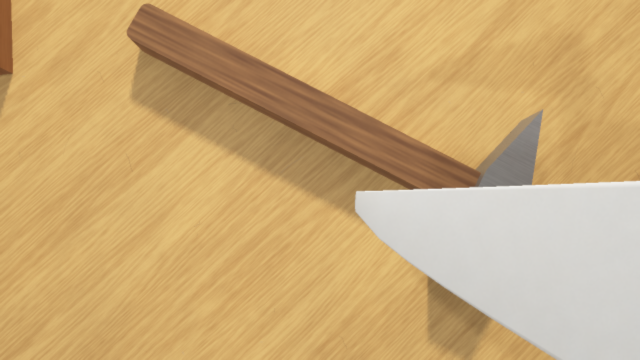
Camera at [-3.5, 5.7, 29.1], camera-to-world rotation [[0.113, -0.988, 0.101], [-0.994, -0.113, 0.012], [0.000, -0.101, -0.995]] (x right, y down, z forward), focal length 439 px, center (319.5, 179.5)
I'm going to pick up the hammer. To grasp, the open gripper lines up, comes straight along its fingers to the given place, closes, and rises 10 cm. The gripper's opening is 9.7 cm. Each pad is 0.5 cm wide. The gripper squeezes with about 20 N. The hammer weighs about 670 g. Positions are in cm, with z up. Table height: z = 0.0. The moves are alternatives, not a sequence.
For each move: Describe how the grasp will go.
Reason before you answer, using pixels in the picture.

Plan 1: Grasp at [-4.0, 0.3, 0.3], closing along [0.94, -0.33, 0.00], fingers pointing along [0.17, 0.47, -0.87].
Open fingertips: [370, 310] and [433, 174]
Their height above the table: 0.3 cm
Way in: a finger hits the hammer at [461, 176].
Answer: A finger hits the hammer on the way in.

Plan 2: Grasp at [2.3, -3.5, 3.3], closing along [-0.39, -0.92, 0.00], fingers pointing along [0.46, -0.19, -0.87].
Open fingertips: [411, 106] and [556, 184]
Their height above the table: 3.3 cm
Way in: clear.
Between the pads: nothing. They close 0.3 cm short of it.
Answer: The fingers miss it, and close on air.
